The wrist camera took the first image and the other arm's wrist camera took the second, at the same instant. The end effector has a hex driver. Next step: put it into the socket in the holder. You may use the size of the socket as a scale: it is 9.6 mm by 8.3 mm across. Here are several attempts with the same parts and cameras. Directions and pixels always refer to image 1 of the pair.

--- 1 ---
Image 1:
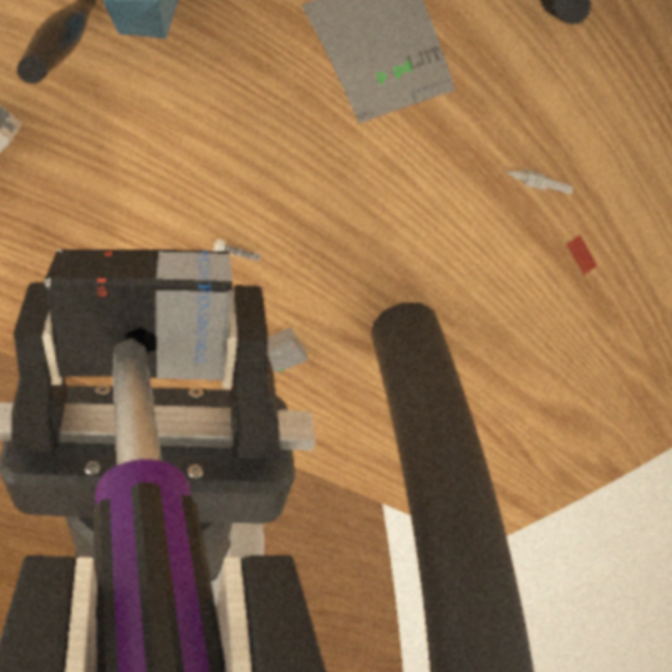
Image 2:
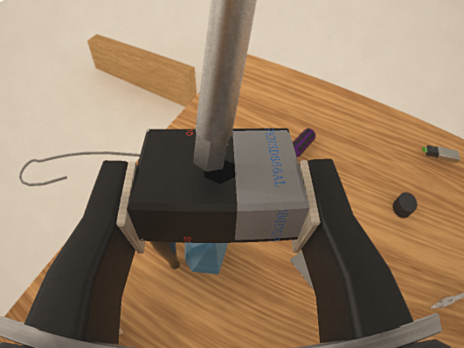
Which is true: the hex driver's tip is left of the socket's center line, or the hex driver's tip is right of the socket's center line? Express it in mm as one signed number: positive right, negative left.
-2.7

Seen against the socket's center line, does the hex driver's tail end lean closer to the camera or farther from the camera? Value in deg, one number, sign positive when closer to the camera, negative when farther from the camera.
+6

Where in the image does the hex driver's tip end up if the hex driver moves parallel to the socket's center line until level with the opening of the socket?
(130, 344)

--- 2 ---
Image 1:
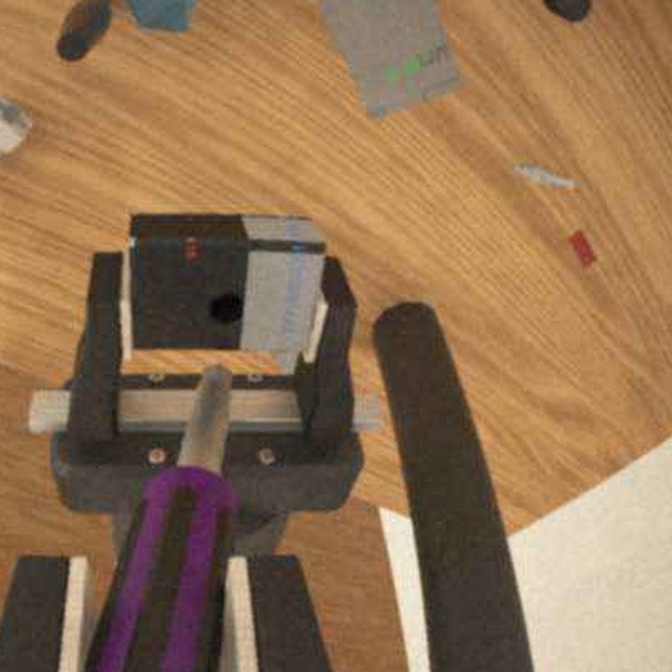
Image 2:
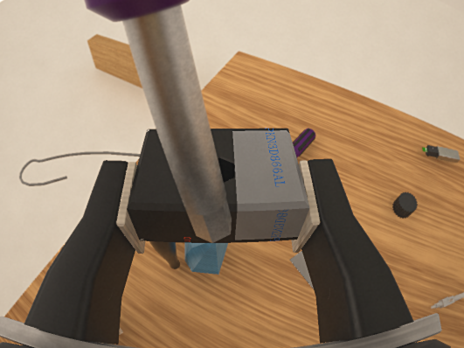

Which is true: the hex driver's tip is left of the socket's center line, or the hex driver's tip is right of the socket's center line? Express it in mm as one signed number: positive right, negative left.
-5.3

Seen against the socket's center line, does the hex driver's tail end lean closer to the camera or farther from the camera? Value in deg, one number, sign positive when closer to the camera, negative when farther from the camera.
+10

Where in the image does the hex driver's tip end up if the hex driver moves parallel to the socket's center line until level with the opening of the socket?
(217, 373)

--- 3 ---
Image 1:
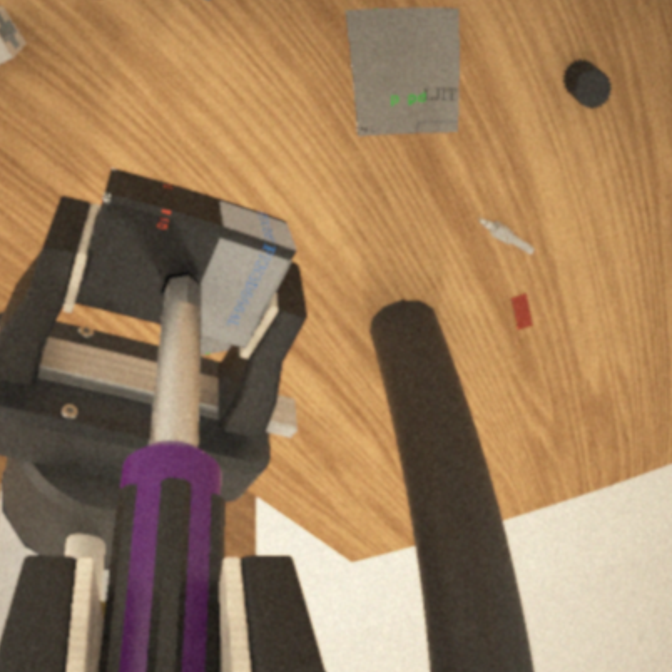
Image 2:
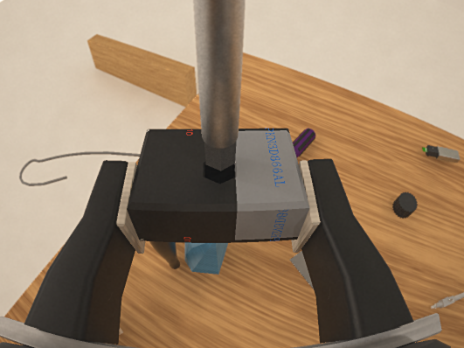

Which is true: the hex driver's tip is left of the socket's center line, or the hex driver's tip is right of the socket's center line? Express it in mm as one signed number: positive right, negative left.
+0.6

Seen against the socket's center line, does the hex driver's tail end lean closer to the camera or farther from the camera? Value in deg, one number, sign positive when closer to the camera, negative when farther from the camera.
-7

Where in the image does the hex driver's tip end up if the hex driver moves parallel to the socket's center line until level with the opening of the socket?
(183, 283)

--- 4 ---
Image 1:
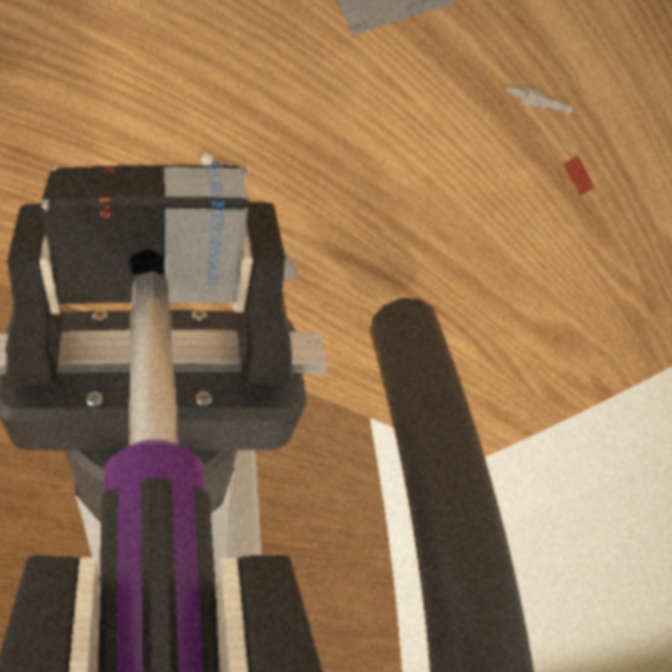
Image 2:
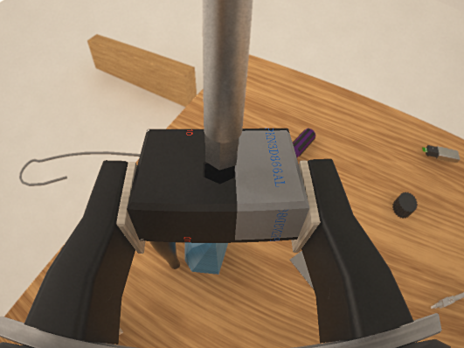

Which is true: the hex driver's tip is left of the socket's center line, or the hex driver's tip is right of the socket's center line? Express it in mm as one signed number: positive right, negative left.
+0.6

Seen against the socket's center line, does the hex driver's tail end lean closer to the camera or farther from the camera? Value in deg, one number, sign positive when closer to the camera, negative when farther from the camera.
-2

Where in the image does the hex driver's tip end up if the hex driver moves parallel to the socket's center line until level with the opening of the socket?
(150, 270)

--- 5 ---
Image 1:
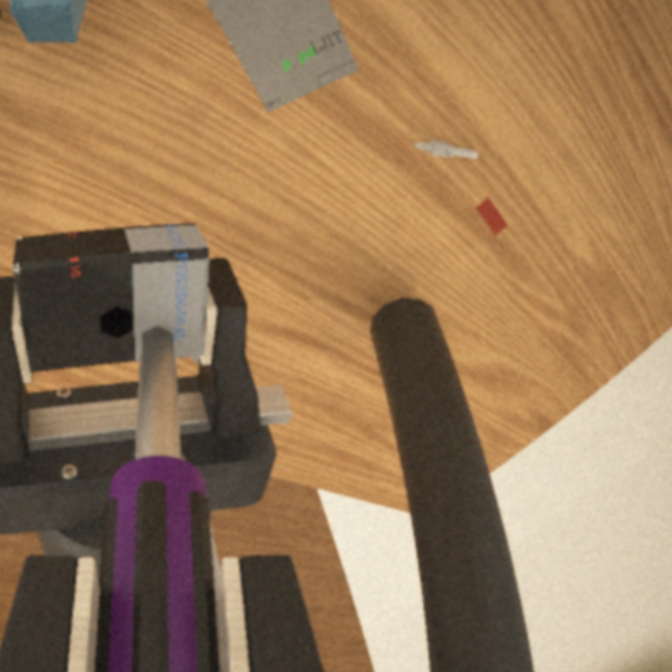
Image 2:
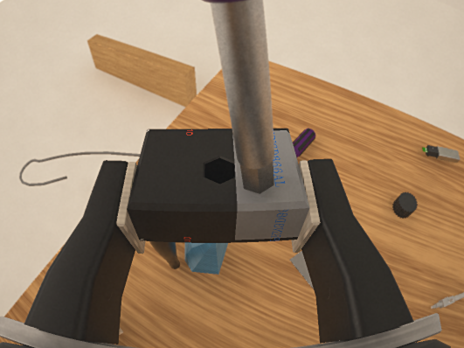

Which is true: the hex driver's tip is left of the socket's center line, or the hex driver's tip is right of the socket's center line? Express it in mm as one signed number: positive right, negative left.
+8.8

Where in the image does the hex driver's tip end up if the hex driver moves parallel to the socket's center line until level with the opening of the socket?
(157, 337)

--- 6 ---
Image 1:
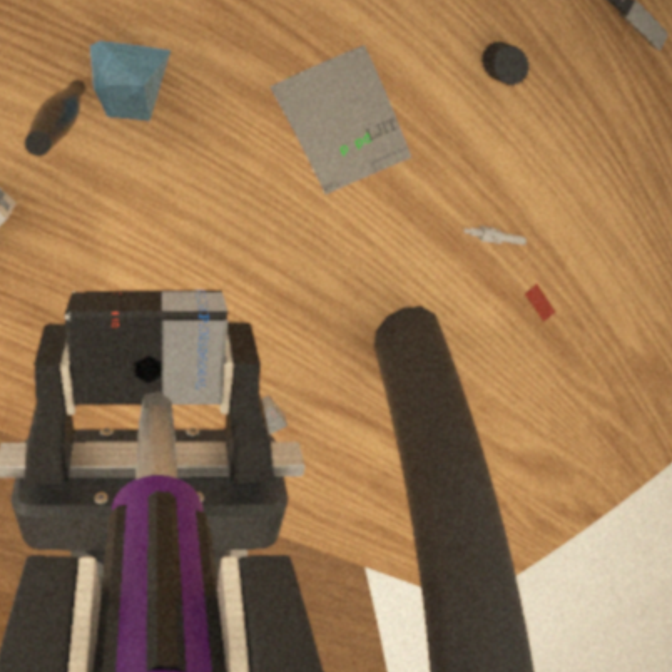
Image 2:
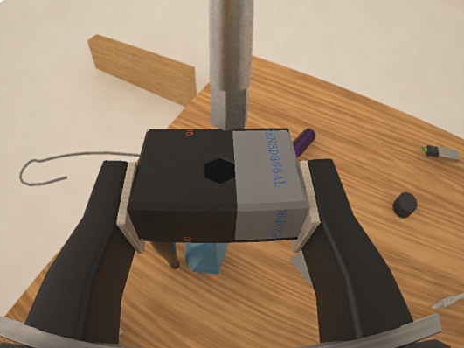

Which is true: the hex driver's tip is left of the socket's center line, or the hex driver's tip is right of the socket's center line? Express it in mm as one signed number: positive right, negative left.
+2.2

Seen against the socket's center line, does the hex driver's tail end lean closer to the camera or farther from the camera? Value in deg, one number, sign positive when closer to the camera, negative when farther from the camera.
+8

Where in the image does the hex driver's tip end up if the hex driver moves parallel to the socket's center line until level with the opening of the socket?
(156, 374)
